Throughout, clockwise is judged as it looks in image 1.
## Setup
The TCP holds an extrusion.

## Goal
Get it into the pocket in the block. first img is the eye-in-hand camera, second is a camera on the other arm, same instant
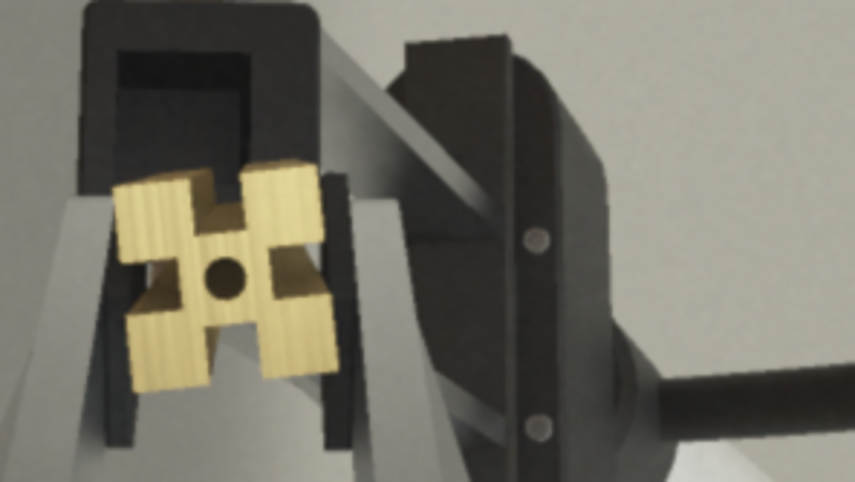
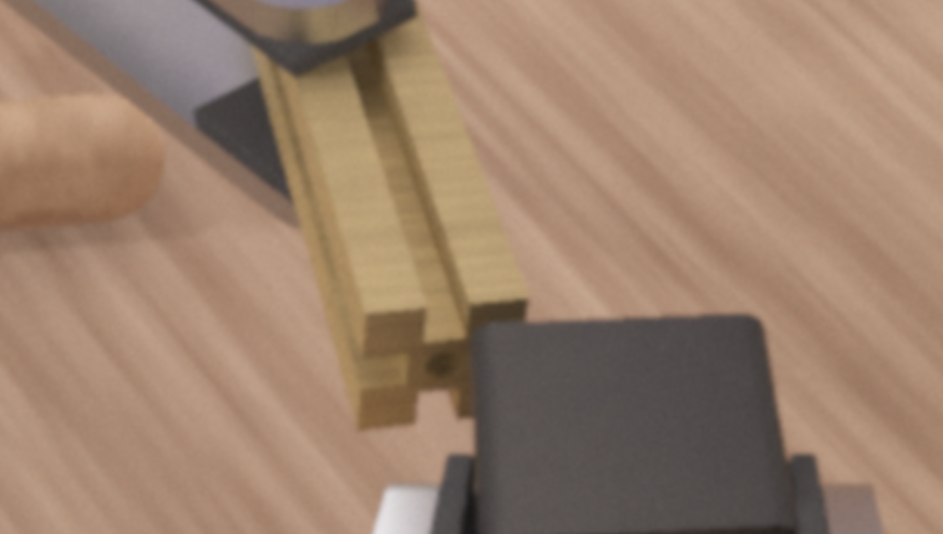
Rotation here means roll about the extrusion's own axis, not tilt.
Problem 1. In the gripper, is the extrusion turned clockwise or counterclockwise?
counterclockwise
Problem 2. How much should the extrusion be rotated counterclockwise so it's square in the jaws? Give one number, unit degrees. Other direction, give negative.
-7
